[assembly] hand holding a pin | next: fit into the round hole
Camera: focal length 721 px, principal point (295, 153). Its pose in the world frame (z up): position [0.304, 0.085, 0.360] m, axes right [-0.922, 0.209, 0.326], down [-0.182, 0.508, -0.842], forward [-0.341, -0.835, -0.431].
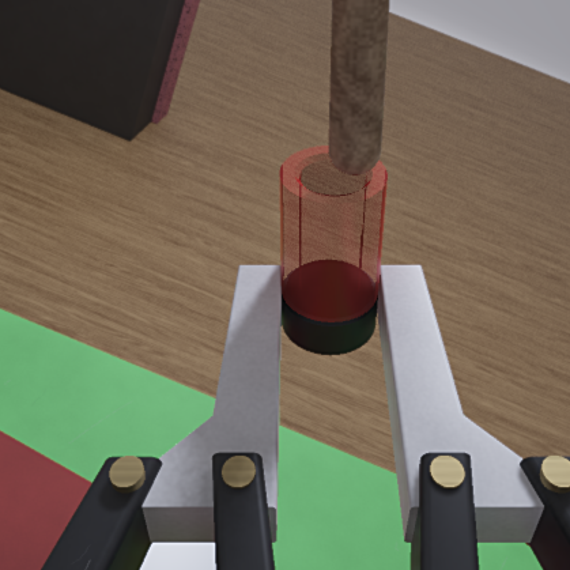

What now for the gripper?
Swing the pin's tail end 8° closer to the camera, pivoting on its tip. Shift the pin 3 mm left. Then push it straight in.
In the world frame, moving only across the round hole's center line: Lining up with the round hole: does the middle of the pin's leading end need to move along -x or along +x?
+x
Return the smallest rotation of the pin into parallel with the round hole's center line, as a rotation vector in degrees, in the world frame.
[-7, 2, 3]
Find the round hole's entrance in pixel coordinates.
(333, 172)
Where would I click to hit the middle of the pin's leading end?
(353, 172)
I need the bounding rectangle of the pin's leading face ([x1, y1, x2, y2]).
[342, 167, 365, 177]
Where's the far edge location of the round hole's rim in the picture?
(334, 155)
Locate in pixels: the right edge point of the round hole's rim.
(367, 174)
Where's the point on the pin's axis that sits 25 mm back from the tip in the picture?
(359, 24)
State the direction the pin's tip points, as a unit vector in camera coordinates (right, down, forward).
[0.00, 0.92, 0.39]
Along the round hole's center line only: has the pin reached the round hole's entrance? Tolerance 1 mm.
Yes
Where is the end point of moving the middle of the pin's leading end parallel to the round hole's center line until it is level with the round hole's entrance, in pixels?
(353, 173)
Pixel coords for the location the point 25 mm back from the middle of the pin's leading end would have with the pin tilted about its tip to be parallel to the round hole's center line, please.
(360, 31)
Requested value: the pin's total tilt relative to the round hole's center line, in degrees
8°
